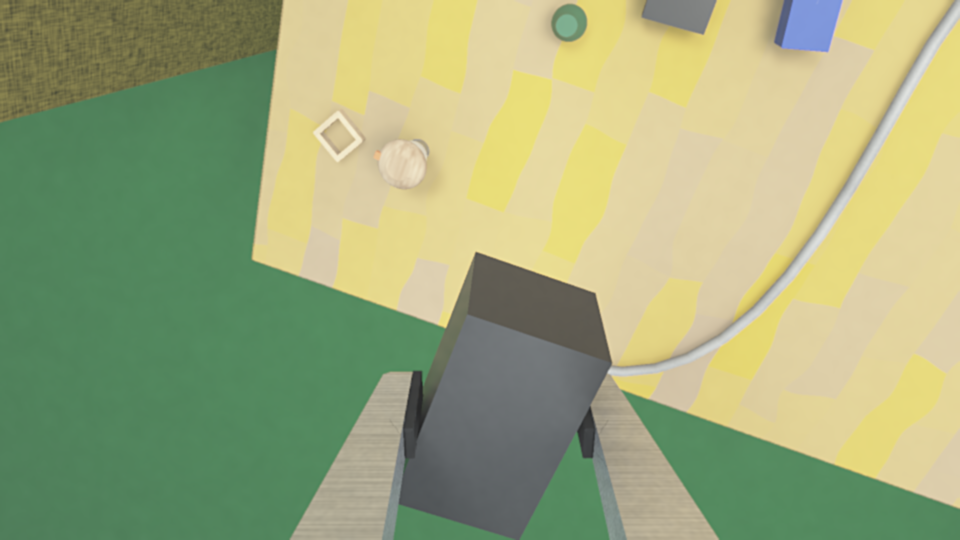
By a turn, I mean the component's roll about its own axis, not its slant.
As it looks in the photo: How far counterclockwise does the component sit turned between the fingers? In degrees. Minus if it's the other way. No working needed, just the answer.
-20
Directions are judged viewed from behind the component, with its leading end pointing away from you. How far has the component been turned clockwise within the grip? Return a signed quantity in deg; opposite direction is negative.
20
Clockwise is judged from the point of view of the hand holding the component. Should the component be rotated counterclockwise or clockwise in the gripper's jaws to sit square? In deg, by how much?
Counterclockwise, 20 deg
